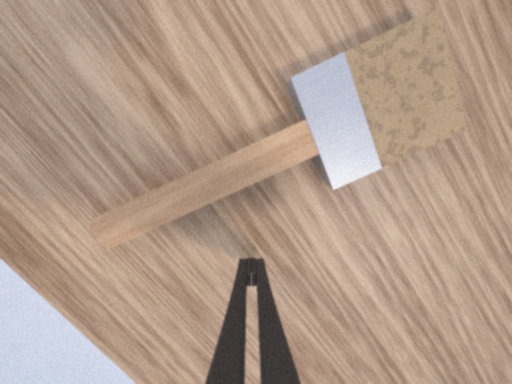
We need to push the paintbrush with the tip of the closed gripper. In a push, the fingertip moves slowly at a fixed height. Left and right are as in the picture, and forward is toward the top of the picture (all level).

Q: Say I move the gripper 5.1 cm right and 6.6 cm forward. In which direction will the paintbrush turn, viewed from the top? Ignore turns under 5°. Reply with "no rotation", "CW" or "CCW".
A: CCW
